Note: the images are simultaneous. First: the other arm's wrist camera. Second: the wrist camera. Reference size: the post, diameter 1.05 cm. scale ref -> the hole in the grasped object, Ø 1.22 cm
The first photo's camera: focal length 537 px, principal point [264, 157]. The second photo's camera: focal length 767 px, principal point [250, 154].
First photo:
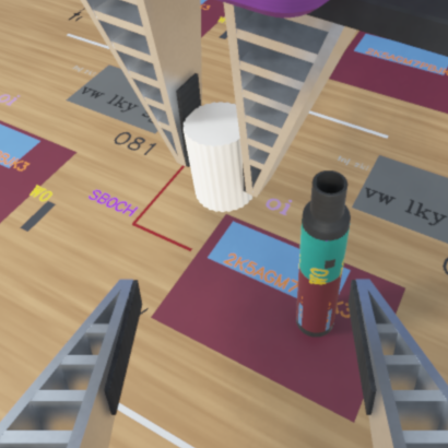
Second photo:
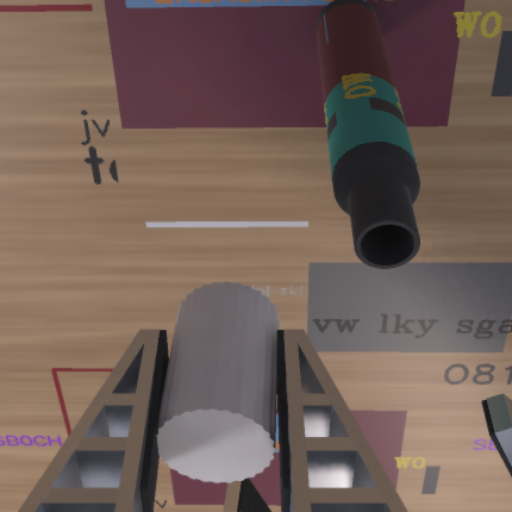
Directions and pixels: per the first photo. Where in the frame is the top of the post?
[330, 182]
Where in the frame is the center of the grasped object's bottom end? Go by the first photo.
[225, 188]
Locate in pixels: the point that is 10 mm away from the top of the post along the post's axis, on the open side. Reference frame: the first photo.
[332, 158]
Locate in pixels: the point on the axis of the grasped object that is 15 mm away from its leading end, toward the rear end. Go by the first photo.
[220, 151]
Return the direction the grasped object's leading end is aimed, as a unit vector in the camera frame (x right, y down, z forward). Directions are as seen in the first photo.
[0.04, 0.71, 0.70]
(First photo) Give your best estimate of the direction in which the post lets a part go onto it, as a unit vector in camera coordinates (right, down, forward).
[0.01, 0.70, 0.71]
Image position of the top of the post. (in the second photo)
[387, 245]
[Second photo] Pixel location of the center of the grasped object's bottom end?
[228, 319]
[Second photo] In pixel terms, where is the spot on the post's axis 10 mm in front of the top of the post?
[395, 290]
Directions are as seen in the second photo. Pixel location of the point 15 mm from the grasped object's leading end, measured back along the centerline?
[220, 390]
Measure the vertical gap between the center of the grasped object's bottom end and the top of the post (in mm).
0 mm
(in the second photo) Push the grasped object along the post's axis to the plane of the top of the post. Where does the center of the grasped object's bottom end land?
[228, 317]
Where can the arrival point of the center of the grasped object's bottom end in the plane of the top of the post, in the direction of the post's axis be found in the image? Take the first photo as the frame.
[225, 189]
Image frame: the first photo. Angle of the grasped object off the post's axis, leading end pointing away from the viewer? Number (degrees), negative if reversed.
-1
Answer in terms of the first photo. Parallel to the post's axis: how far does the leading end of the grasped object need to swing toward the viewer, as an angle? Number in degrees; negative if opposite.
-1
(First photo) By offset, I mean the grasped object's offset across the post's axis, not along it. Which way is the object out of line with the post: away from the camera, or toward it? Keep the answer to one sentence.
It is out of line toward the camera.
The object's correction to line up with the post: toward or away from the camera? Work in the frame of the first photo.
Away
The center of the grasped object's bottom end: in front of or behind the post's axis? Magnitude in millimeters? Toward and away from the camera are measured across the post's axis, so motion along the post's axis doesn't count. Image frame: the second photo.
Behind, 15 mm
